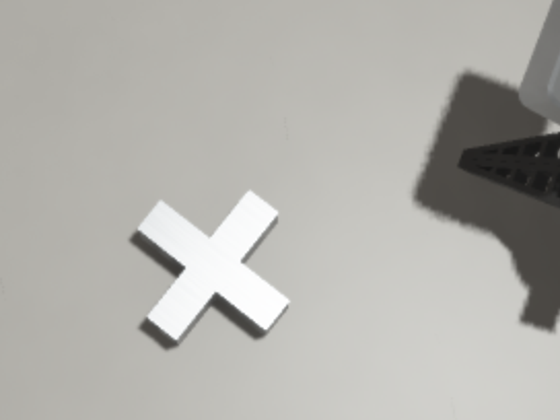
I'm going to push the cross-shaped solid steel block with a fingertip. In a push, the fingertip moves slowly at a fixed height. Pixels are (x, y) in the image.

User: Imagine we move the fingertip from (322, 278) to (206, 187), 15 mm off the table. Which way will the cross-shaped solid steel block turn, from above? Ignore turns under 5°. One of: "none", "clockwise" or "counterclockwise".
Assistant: counterclockwise
